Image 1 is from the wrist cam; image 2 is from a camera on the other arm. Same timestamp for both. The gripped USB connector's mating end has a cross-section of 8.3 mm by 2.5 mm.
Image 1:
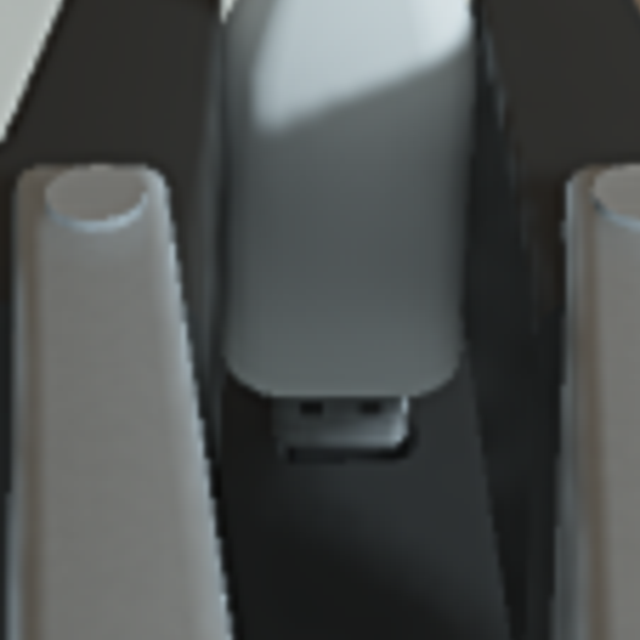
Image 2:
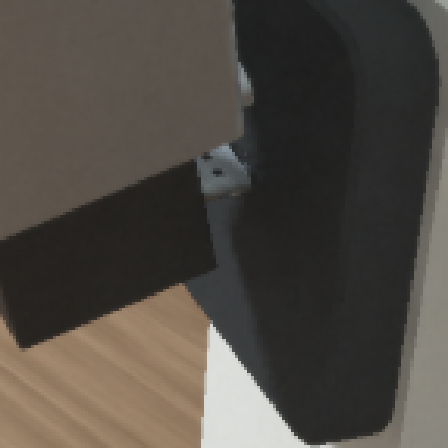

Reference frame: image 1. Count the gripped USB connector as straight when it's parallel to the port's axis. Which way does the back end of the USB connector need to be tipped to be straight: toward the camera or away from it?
The back end needs to be tipped toward the camera.
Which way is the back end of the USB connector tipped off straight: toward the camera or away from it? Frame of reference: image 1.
The back end is tipped away from the camera.
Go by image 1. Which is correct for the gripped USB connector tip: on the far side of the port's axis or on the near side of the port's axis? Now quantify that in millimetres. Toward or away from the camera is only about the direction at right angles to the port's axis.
Far side, 0.3 mm
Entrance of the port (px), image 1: (347, 439)
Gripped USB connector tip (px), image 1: (339, 432)
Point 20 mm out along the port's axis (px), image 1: (353, 217)
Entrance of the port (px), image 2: (240, 161)
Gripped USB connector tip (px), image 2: (239, 166)
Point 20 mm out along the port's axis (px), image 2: (75, 189)
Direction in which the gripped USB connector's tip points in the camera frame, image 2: [0.95, -0.27, 0.13]
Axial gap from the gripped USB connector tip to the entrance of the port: 0.3 mm
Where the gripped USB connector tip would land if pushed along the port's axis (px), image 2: (241, 166)
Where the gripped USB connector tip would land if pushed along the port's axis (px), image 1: (339, 434)
